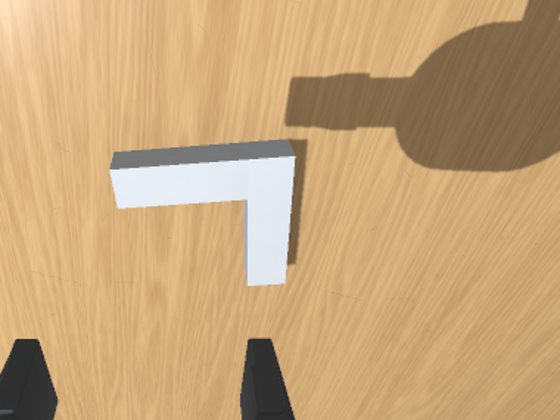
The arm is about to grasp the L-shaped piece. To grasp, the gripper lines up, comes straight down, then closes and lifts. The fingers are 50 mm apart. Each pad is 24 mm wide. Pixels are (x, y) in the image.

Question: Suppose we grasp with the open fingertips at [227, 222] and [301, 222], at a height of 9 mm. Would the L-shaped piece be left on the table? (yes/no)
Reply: no
